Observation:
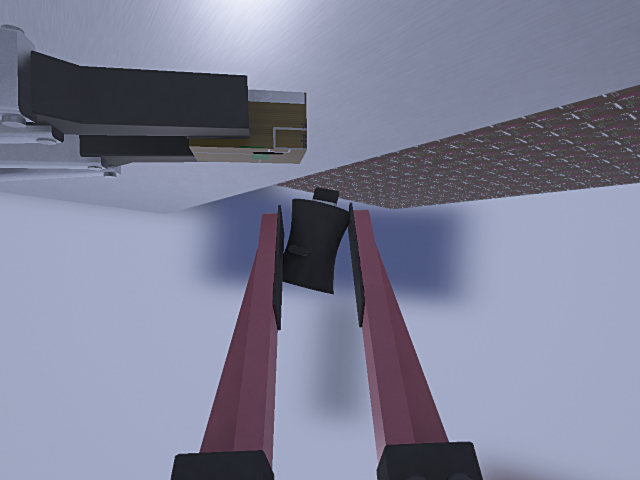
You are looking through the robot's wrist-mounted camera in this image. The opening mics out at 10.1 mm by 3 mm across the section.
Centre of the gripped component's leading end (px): [327, 189]
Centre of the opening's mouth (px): [268, 153]
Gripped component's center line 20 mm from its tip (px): [312, 247]
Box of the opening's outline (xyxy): [252, 151, 283, 154]
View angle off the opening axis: 75.6°
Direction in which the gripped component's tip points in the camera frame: [0.25, -0.96, 0.08]
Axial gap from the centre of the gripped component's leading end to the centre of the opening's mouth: 0.0122 m
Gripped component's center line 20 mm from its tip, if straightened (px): [328, 249]
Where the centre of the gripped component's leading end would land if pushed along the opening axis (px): [326, 153]
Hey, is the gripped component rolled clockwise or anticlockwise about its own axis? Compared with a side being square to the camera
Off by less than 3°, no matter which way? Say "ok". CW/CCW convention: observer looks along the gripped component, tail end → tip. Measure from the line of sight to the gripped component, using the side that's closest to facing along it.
Anticlockwise
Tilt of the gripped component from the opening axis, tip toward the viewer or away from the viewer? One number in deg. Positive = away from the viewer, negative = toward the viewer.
2.1
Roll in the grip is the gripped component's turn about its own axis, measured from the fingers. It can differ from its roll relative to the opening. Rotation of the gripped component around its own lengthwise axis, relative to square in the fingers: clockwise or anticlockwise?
Anticlockwise
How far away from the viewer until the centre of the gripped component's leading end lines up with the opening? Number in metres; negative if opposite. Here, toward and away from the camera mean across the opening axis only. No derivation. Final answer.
-0.0003
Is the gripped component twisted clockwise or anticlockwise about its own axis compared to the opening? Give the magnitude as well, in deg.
31.6° anticlockwise
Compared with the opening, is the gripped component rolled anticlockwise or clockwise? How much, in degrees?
31.6° anticlockwise
